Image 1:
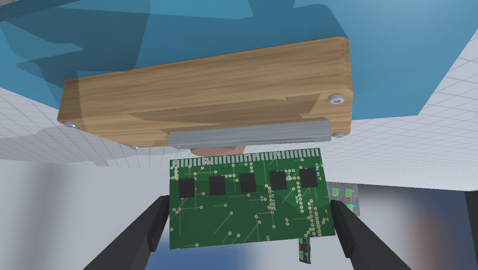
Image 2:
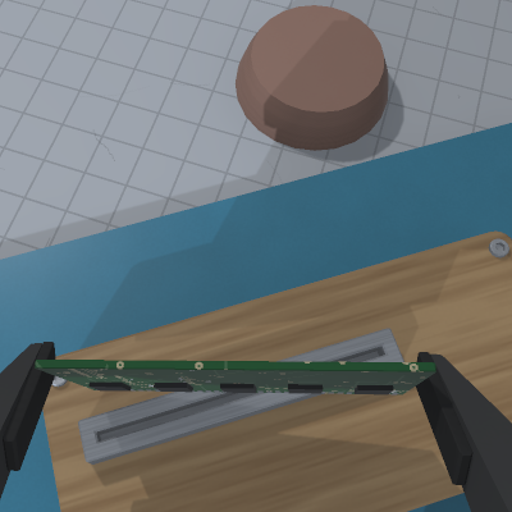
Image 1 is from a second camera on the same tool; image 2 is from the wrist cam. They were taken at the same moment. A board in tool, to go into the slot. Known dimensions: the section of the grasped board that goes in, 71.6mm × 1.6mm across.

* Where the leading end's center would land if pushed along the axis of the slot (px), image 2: [243, 393]
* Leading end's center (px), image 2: [244, 389]
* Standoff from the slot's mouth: 5 mm
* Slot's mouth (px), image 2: [244, 392]
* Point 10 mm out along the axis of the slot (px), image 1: [244, 163]
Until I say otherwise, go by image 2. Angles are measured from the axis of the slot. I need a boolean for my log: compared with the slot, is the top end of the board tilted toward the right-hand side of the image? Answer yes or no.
no
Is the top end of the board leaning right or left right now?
Left
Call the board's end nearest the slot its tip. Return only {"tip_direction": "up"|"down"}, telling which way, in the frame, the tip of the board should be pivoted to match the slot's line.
{"tip_direction": "down"}
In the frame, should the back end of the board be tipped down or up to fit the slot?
up
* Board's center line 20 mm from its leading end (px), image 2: [237, 378]
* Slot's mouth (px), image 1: [244, 143]
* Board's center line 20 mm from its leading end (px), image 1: [248, 196]
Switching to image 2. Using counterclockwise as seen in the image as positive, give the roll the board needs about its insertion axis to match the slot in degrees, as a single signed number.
18
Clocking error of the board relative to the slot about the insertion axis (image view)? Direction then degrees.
CW 18 deg
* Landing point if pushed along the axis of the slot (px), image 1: [245, 143]
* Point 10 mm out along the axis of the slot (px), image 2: [245, 384]
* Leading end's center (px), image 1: [244, 154]
